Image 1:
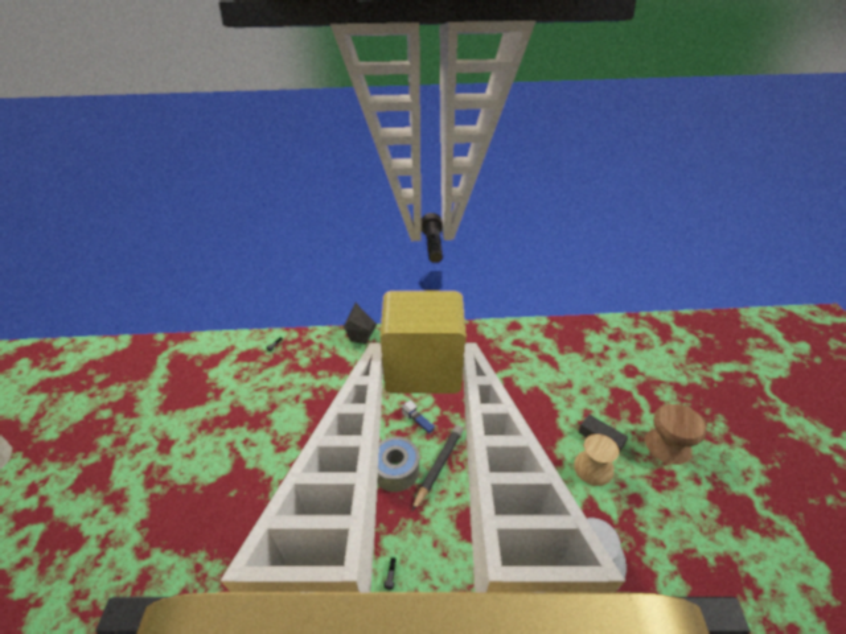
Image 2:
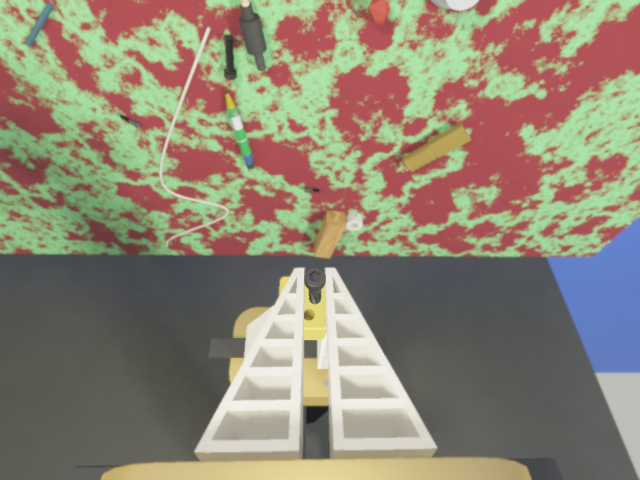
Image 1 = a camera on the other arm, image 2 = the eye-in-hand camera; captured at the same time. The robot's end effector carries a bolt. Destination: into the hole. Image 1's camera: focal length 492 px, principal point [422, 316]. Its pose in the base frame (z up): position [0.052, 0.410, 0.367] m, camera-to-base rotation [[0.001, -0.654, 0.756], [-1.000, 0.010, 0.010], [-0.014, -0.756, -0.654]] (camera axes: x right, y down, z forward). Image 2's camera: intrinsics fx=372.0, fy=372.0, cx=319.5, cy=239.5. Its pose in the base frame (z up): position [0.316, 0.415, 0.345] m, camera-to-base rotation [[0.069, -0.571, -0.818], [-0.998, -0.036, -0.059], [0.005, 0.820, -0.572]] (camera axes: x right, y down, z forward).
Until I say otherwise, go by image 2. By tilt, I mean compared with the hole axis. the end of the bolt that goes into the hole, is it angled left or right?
right
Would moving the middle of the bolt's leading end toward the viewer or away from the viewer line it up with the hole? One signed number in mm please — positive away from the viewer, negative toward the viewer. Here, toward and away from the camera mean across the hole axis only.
0.7
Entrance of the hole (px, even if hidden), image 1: [431, 306]
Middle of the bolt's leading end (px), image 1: [435, 258]
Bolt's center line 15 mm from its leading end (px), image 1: [432, 230]
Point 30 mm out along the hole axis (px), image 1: [430, 244]
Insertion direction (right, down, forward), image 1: [0.00, 0.70, -0.71]
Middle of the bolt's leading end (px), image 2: [315, 298]
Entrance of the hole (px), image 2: [308, 314]
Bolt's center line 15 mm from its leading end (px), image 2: [314, 283]
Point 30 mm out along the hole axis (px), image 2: [312, 287]
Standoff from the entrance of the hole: 21.3 mm
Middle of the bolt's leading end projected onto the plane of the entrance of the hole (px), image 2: [312, 316]
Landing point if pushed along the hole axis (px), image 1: [437, 304]
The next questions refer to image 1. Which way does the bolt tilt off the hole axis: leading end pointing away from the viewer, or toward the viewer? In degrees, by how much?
0 deg
